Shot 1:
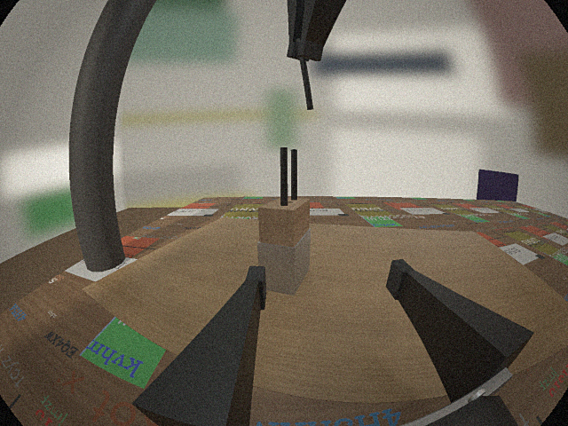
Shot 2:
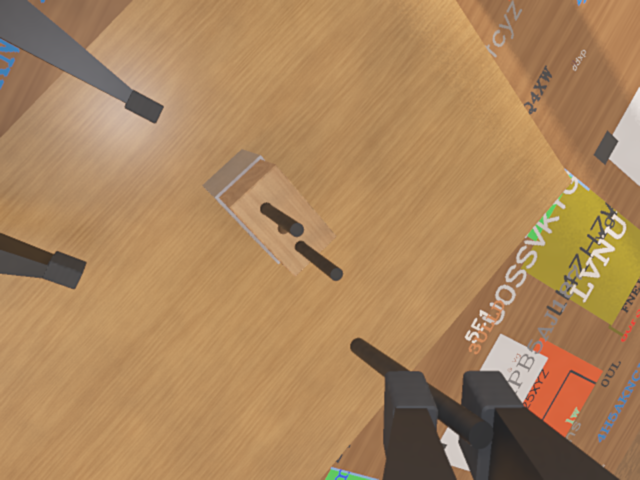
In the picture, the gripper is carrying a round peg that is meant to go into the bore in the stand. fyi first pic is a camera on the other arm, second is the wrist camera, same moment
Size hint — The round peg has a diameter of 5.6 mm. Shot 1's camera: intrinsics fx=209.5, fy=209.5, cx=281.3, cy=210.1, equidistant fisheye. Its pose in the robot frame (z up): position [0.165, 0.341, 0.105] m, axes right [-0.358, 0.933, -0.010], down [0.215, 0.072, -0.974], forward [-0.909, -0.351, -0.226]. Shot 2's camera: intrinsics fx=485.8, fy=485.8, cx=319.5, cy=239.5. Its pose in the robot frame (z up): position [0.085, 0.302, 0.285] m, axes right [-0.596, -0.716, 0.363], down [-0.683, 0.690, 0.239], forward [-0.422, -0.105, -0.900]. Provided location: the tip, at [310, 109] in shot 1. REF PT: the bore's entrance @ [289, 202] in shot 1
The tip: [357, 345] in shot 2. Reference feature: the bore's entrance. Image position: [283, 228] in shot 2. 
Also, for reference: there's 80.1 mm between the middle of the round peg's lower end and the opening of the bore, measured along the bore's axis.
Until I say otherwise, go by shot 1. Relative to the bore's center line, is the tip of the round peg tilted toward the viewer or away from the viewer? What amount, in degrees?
Away, 10°
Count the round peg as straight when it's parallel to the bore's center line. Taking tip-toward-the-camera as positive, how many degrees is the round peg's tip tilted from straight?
-10 degrees
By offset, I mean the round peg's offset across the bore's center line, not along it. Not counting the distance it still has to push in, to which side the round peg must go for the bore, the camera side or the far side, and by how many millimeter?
To the camera side, 13 mm.
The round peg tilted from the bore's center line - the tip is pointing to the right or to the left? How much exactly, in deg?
Right, 7°
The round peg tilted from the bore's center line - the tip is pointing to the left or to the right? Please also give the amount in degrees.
Right, 7°
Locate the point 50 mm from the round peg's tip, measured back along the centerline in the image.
[302, 57]
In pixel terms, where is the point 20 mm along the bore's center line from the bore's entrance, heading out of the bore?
[289, 178]
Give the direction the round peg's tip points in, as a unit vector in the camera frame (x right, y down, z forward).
[0.15, 0.91, 0.38]
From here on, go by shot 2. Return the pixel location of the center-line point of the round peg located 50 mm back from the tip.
[434, 401]
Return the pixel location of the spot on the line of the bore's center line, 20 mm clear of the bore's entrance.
[297, 238]
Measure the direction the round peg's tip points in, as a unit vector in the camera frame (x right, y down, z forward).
[-0.28, -0.05, 0.96]
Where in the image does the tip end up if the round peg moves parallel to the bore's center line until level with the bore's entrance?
[285, 273]
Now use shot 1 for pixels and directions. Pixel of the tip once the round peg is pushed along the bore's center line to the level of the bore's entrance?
[310, 199]
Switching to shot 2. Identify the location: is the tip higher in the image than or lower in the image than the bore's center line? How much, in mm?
Lower, 22 mm
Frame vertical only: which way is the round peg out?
Toward the bottom
